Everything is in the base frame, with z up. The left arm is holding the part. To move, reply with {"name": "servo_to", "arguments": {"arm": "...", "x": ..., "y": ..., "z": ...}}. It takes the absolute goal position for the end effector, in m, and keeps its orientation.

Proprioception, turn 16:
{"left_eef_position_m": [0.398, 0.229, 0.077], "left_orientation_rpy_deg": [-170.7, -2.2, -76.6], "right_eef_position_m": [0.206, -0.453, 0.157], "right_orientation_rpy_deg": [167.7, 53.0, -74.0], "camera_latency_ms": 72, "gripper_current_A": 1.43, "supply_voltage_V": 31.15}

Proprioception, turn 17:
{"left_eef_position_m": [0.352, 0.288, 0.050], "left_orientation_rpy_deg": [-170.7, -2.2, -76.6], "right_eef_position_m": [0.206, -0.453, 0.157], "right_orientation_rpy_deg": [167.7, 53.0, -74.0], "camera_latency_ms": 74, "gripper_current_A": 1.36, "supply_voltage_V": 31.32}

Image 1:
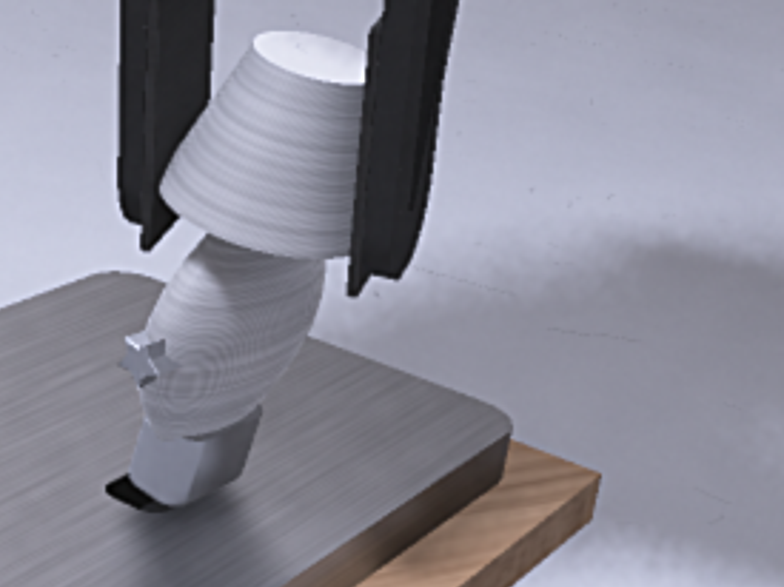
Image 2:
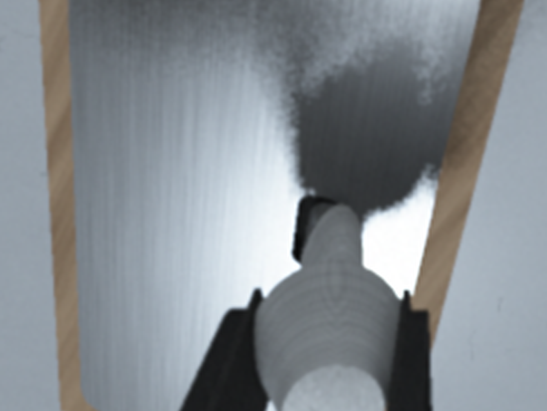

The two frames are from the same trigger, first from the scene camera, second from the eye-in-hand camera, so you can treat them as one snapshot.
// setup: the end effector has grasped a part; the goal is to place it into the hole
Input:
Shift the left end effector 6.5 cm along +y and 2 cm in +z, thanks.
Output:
{"name": "servo_to", "arguments": {"arm": "left", "x": 0.352, "y": 0.353, "z": 0.070}}
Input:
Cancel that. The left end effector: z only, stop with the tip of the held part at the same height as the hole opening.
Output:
{"name": "servo_to", "arguments": {"arm": "left", "x": 0.352, "y": 0.288, "z": 0.048}}
